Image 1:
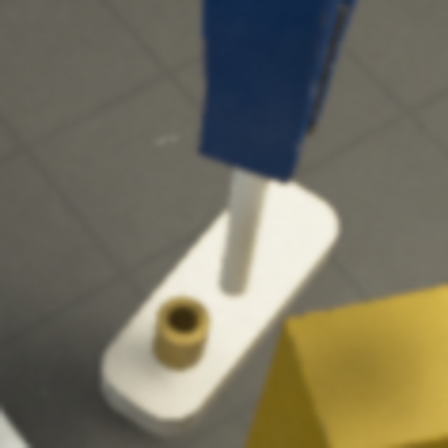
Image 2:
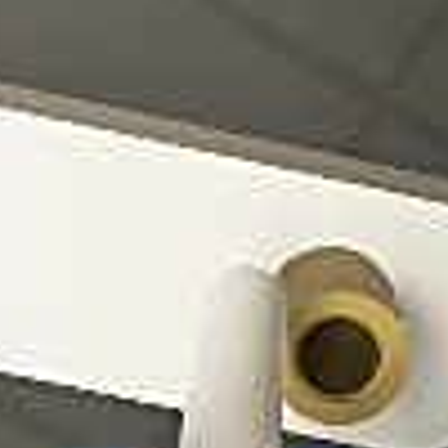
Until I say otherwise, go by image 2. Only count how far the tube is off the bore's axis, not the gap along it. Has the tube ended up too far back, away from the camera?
No
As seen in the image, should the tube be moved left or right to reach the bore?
Right
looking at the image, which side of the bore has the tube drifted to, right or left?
left
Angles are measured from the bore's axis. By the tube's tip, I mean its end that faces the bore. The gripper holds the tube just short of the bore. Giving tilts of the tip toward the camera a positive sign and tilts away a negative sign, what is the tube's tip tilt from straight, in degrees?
+2°
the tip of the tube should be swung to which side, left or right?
left
